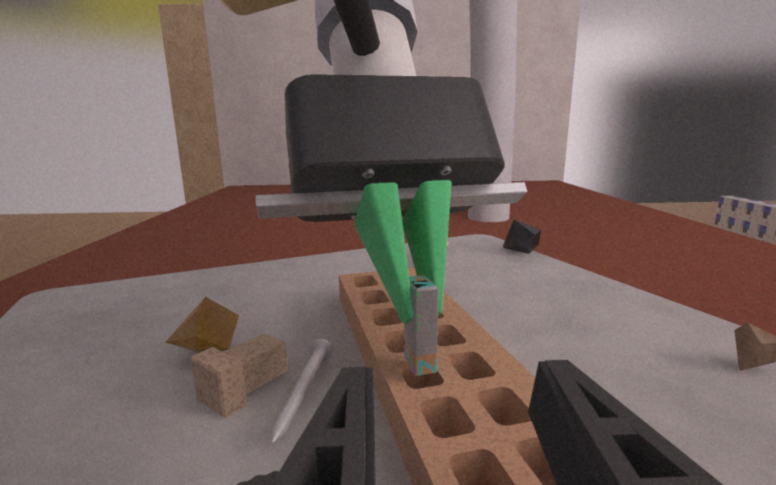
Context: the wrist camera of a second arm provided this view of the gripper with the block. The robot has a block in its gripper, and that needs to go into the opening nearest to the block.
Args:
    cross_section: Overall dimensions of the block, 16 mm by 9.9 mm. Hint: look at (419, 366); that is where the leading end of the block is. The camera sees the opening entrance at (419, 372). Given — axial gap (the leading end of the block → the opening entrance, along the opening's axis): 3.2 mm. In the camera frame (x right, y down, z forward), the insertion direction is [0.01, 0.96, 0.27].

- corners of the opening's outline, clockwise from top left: (395, 362), (428, 357), (446, 384), (409, 390)
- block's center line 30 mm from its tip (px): (420, 302)
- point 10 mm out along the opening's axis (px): (420, 352)
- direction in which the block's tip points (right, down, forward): [0.01, 0.96, 0.27]
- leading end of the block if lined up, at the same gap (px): (419, 366)
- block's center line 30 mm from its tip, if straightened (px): (420, 302)
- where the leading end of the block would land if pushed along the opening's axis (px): (419, 372)
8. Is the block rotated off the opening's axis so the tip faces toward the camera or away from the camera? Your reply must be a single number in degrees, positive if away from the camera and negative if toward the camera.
0.0
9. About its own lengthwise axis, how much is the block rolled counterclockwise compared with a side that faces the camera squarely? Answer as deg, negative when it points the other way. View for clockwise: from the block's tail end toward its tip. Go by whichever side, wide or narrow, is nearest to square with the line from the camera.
18.9
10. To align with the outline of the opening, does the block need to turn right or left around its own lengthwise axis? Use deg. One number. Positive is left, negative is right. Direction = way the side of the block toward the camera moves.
0.0
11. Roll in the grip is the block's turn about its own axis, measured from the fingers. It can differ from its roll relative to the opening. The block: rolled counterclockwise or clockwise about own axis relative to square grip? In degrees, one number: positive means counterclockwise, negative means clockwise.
0.0
